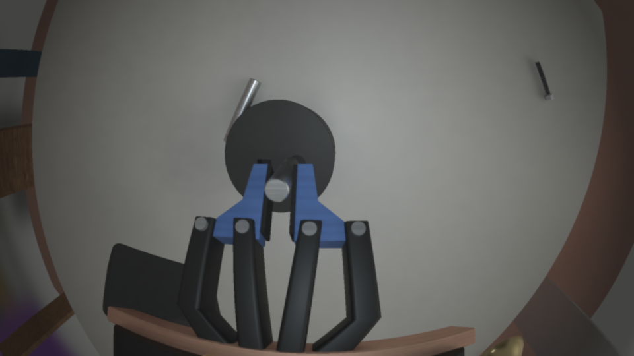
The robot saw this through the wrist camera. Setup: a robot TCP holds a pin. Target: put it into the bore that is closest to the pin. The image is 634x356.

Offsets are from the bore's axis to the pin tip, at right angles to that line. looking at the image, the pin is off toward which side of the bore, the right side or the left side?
the left side
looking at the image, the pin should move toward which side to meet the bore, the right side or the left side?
the right side
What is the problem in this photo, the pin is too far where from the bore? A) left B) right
A
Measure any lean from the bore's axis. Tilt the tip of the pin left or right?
Right
